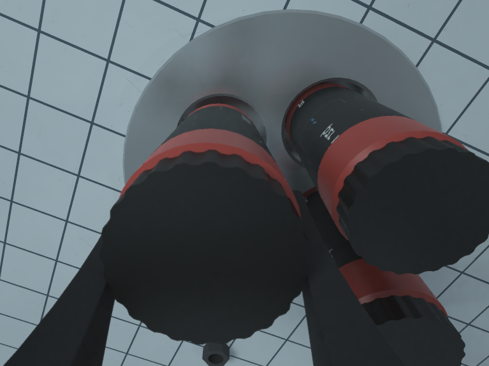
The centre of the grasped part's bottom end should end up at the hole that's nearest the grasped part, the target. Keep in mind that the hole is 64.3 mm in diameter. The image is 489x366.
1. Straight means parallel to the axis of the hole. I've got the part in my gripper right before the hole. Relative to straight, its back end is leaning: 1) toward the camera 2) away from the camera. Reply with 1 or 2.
1
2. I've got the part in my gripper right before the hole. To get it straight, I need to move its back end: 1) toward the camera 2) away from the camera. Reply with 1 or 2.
2
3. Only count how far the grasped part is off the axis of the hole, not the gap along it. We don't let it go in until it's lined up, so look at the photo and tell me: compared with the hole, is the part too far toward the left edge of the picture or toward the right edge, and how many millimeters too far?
Toward the left edge, 2.5 mm
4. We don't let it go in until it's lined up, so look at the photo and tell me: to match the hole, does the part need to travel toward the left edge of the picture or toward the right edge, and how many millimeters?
Toward the right edge, 2.5 mm
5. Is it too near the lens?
Yes
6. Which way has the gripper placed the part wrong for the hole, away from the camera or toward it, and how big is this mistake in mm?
Toward the camera, 1.8 mm.
